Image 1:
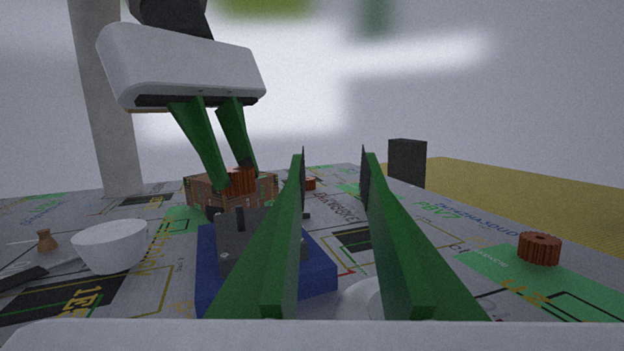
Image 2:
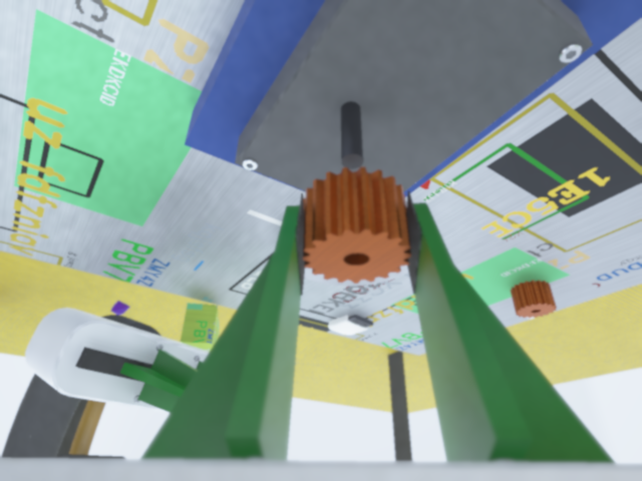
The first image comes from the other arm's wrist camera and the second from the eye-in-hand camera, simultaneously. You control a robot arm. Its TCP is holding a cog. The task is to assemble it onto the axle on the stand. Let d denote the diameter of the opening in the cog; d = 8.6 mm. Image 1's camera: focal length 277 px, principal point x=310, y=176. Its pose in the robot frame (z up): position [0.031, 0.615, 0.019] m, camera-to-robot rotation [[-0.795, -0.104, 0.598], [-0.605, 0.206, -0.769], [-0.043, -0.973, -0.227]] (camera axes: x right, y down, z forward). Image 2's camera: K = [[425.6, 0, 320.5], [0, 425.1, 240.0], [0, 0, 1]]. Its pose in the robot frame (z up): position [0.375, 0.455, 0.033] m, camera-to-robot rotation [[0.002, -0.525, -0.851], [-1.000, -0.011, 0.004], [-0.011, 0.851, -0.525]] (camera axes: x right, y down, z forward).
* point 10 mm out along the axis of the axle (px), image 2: x=353, y=183
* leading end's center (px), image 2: x=353, y=200
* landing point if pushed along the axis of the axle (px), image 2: x=352, y=166
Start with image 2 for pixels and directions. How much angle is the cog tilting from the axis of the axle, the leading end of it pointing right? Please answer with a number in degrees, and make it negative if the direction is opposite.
0
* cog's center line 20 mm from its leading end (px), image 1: x=237, y=172
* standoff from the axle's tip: 15.7 mm
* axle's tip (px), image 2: x=352, y=161
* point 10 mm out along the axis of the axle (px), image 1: x=238, y=196
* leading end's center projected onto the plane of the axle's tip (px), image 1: x=240, y=206
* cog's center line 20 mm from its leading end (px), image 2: x=356, y=249
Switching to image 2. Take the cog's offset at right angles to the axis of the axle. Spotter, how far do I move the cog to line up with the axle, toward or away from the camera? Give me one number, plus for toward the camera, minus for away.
+2.3 mm
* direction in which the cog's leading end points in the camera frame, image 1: [0.04, 0.97, 0.22]
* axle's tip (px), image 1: x=239, y=205
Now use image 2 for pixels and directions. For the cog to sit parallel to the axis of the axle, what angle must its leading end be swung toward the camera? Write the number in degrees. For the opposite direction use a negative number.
0
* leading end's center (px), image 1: x=239, y=191
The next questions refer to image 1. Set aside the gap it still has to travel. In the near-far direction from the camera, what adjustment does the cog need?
Move it farther from the camera.
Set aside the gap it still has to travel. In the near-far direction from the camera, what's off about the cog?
It's too near the camera.
